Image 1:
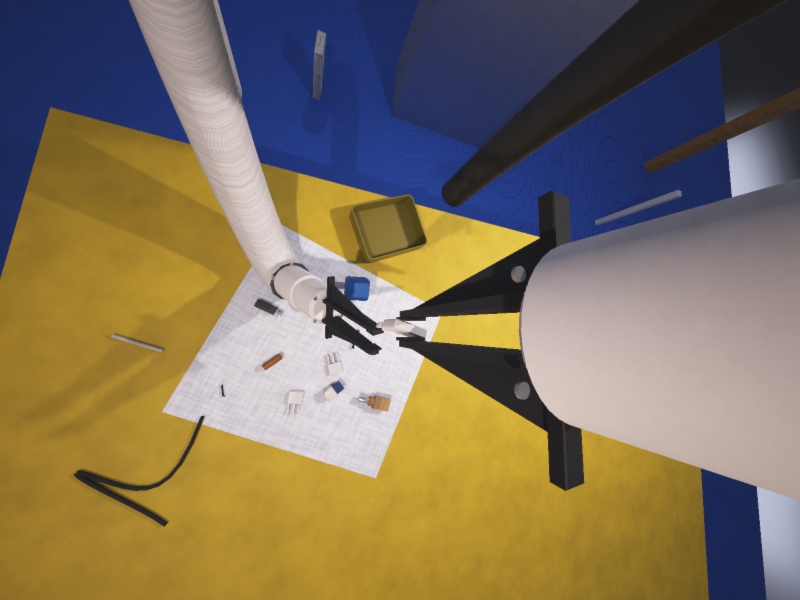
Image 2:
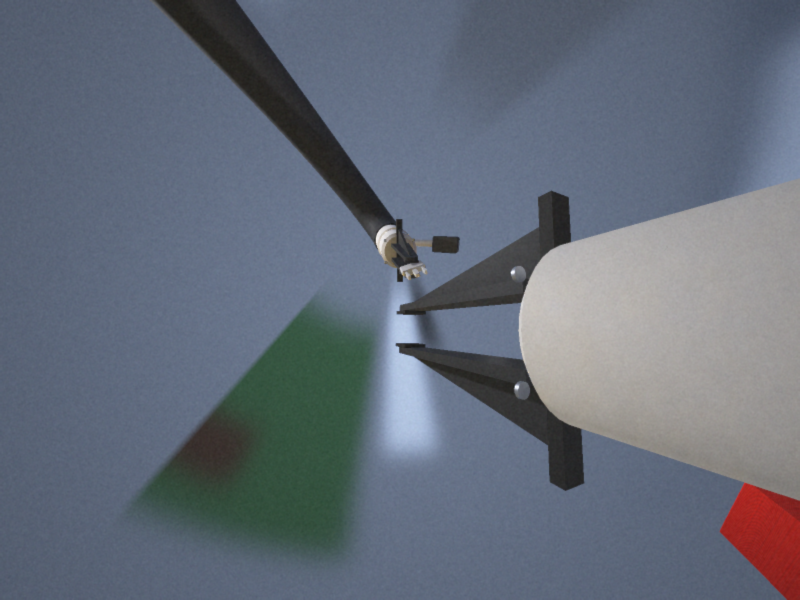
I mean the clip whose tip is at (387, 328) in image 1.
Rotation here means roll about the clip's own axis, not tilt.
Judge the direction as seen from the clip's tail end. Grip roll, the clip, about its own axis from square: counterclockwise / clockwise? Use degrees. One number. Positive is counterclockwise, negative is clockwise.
-17

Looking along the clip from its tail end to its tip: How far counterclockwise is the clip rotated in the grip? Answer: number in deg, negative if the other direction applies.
-17
